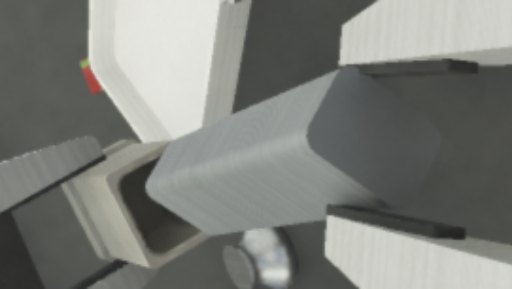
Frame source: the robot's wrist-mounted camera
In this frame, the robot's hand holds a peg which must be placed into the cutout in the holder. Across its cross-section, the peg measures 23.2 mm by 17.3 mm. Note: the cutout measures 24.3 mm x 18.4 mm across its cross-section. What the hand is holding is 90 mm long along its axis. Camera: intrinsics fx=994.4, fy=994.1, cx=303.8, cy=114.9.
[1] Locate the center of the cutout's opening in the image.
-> x=164, y=203
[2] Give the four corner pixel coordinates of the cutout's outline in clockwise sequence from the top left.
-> x=115, y=180, x=173, y=148, x=212, y=226, x=155, y=259
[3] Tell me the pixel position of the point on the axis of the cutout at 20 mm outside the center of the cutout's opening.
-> x=188, y=206
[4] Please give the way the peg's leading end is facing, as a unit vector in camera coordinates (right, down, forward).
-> [-0.43, 0.16, 0.89]
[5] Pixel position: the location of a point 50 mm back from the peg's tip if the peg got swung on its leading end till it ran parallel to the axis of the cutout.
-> x=278, y=189
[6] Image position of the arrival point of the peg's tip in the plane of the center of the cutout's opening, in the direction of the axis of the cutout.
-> x=164, y=185
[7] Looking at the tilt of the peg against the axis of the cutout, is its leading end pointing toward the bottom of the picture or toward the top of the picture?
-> Down
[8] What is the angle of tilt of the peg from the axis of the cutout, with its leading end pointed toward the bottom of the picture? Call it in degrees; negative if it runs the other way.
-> 6
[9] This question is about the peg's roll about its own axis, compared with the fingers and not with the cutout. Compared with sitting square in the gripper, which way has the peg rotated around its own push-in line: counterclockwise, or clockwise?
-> It has rotated clockwise, by 29 degrees.
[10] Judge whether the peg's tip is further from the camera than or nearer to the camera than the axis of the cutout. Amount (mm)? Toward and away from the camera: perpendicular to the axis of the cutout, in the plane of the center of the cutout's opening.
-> Nearer, 0.5 mm
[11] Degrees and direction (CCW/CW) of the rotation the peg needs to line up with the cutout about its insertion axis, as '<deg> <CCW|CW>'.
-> 29 CW
